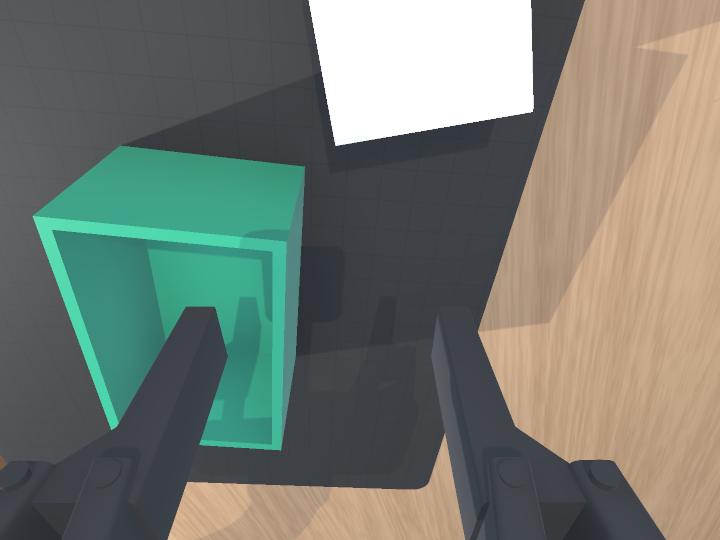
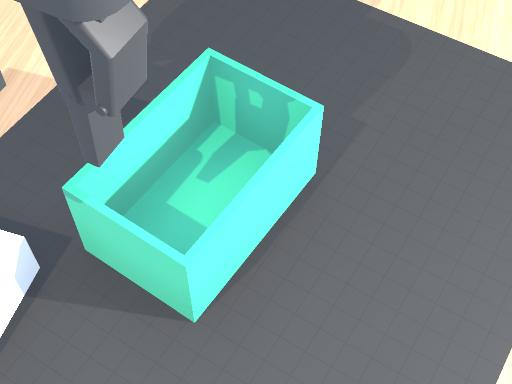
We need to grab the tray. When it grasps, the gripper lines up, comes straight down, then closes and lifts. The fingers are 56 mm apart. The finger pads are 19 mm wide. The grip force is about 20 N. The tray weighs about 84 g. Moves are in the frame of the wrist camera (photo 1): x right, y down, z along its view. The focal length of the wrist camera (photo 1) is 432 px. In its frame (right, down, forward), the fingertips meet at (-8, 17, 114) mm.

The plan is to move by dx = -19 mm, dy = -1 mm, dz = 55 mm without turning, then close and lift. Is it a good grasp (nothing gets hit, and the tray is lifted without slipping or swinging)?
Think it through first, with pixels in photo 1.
Open fingertips: (217, 309) and (360, 309)
Their height above the table: 33 mm
Way in: clear.
The fingers overlap it by 21 mm from their tips.
Width at the pads: 5 mm
Once gripped, the pads press on it head-on.
Weight: about 84 g
Center of mass: (209, 300), 34 mm horizontally from the middle of where it's gripped
The pads can hold that.
Answer: Yes.
